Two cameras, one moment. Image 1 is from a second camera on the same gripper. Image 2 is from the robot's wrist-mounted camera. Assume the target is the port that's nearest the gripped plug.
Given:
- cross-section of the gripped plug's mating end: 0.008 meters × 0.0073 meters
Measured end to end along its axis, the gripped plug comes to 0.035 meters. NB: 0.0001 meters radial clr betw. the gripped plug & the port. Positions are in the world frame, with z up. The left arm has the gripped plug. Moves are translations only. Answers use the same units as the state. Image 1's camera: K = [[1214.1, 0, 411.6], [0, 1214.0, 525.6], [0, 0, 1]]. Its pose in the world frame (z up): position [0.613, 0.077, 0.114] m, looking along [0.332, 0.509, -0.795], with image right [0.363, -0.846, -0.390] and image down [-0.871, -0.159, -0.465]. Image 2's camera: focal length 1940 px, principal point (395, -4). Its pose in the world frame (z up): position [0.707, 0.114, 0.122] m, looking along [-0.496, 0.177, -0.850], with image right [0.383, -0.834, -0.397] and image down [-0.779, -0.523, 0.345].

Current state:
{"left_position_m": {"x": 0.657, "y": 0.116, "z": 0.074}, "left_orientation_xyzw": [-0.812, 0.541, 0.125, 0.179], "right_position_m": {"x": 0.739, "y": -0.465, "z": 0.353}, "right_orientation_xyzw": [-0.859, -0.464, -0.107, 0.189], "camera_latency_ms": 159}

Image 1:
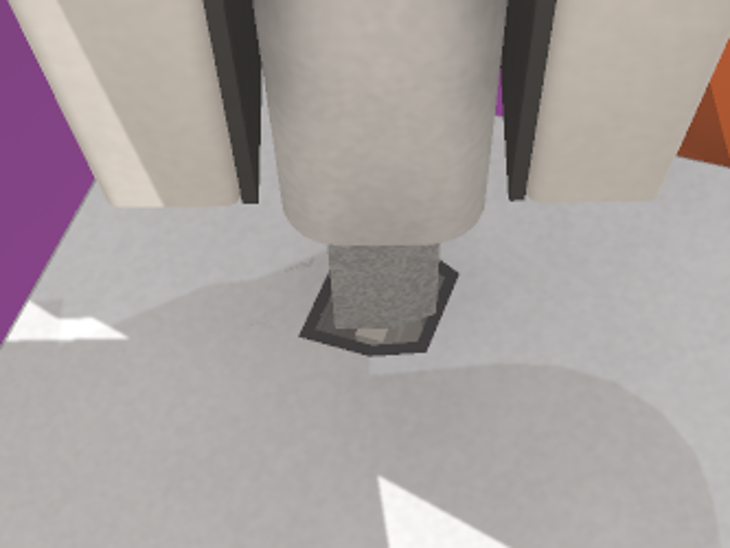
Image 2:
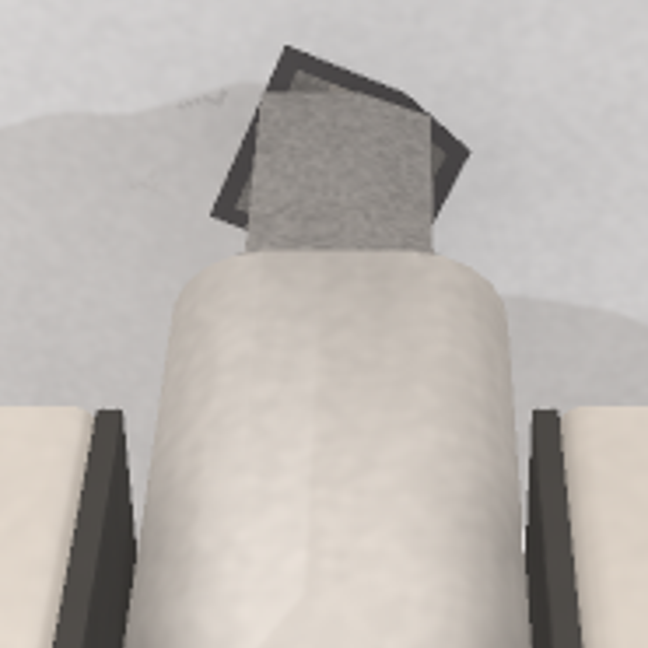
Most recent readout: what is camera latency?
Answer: 159 ms
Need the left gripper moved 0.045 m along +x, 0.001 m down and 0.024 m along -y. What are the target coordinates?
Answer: {"x": 0.702, "y": 0.092, "z": 0.073}
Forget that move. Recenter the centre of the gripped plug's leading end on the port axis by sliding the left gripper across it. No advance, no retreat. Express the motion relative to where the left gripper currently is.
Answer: {"x": -0.001, "y": 0.000, "z": 0.000}
